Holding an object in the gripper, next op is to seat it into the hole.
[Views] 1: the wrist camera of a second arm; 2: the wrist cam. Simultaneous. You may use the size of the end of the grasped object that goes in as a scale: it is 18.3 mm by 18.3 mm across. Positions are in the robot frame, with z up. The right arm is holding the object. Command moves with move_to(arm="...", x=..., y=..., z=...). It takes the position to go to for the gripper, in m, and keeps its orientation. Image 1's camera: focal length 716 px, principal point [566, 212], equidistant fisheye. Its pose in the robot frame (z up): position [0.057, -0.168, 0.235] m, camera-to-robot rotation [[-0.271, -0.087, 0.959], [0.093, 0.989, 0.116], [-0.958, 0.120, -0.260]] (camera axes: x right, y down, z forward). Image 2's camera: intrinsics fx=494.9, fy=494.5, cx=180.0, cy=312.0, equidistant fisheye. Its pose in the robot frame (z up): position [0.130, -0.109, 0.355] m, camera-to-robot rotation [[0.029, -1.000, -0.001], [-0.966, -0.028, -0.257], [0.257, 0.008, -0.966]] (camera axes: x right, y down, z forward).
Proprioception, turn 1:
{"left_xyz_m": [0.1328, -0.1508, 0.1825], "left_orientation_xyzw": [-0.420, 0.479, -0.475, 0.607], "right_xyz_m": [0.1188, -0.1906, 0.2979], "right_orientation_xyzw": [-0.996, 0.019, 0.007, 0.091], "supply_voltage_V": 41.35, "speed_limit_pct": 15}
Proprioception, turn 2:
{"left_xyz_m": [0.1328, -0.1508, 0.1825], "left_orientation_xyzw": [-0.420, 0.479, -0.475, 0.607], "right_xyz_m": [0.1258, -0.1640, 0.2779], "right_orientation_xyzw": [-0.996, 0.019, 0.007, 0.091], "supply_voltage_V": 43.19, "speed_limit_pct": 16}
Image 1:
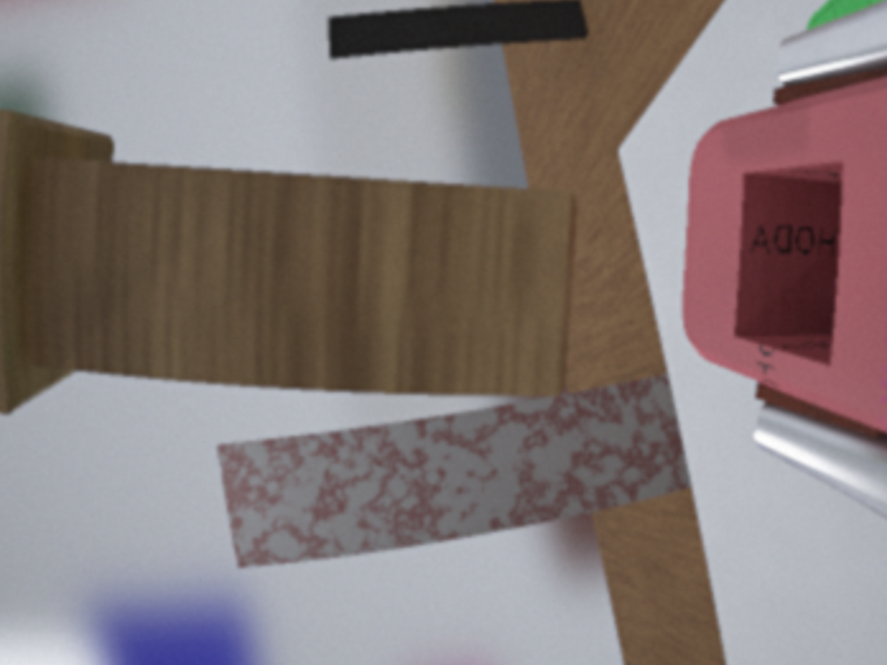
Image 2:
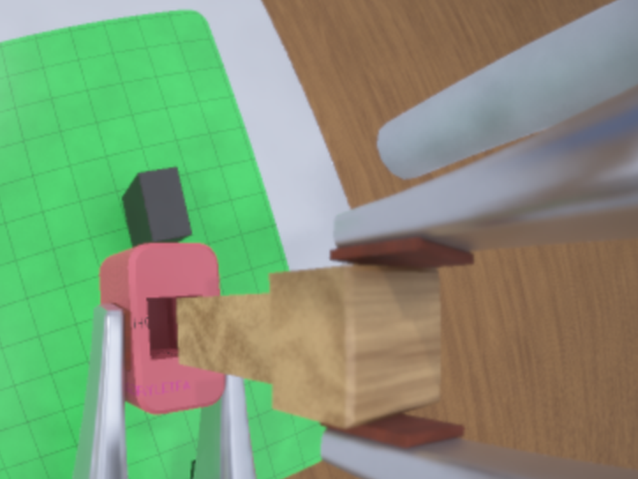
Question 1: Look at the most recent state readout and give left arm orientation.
[-0.420, 0.479, -0.475, 0.607]
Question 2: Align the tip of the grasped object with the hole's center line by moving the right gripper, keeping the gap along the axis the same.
move_to(arm="right", x=0.1258, y=-0.1675, z=0.2773)
